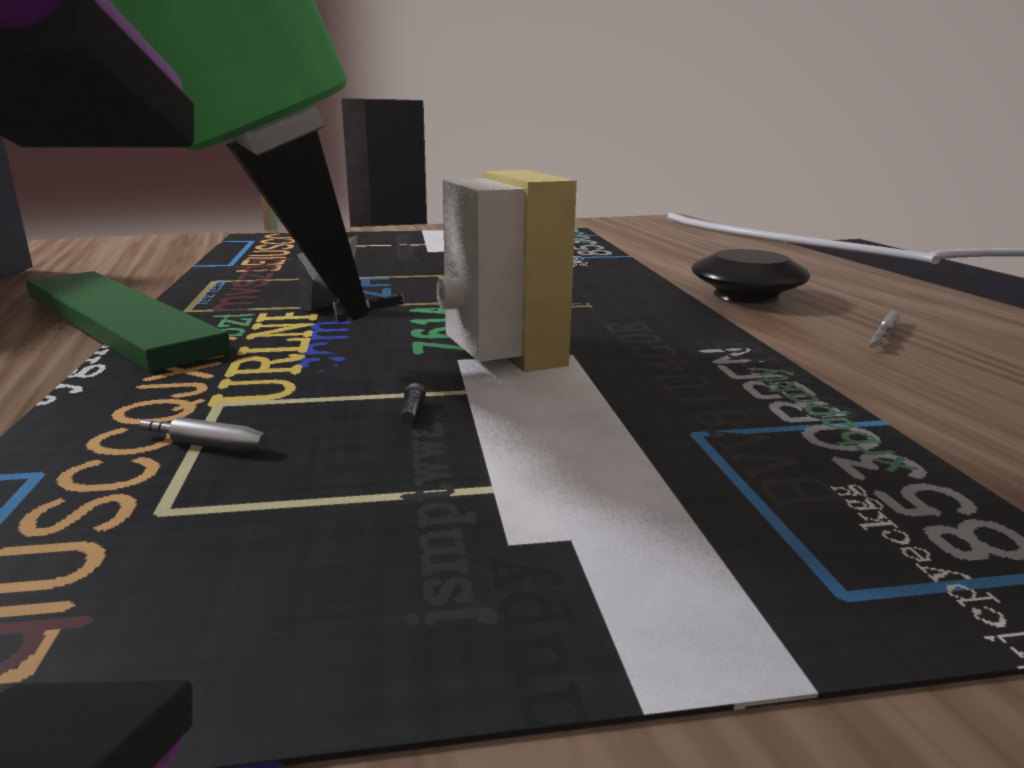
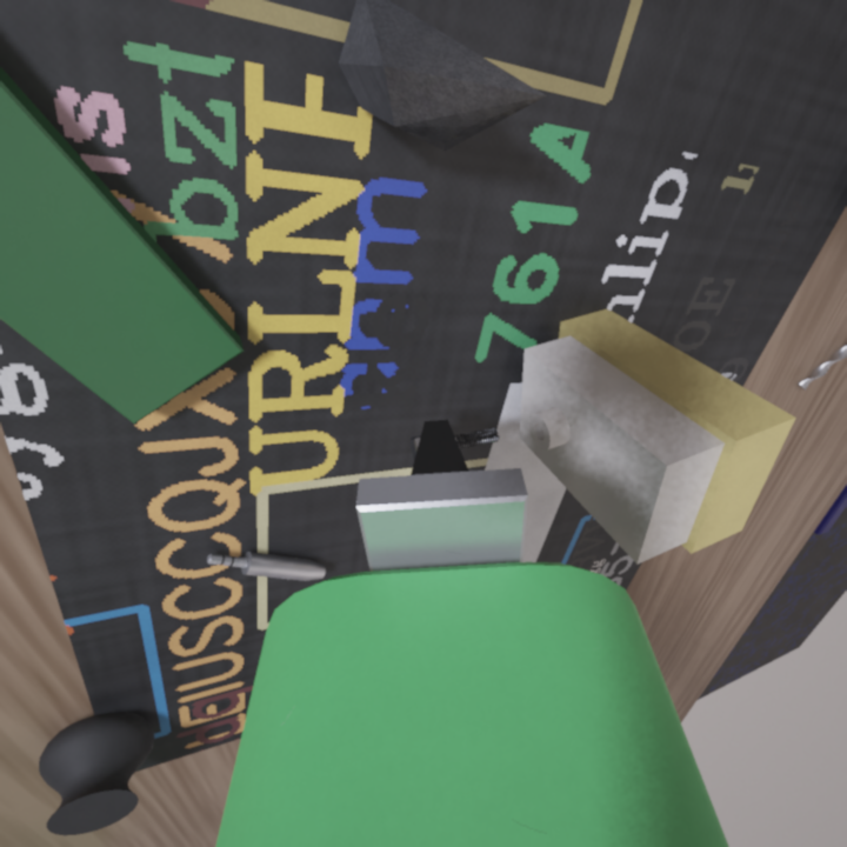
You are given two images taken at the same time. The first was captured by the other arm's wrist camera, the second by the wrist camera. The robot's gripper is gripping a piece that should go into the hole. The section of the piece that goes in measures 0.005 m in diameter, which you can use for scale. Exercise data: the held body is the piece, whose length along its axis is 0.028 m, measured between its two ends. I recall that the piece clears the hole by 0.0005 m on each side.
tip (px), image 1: (402, 298)
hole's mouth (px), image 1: (441, 294)
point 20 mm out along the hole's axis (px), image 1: (394, 299)
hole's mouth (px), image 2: (539, 432)
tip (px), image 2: (496, 434)
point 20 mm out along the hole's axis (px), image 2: (486, 450)
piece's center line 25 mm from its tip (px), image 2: (422, 448)
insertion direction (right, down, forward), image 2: [0.92, -0.29, 0.27]
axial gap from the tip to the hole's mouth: 15.7 mm
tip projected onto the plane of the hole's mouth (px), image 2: (537, 420)
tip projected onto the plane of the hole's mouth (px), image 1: (438, 295)

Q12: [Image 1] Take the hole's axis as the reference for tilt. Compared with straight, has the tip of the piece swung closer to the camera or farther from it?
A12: closer

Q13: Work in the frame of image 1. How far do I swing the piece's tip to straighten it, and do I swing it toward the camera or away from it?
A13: 5°, away from the camera

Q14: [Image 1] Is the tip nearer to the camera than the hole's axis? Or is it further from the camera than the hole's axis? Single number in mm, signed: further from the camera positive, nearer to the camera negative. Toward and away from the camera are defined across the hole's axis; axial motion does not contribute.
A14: +4.2

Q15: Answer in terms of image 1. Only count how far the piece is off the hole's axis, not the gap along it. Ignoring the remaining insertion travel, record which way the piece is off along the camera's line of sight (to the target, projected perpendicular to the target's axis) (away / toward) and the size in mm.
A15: Away, 4.2 mm

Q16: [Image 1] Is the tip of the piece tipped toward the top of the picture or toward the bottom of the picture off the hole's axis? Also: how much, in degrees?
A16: up, 6°

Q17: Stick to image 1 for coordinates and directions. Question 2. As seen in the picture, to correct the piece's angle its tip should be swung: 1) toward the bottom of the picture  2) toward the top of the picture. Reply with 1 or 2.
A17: 1
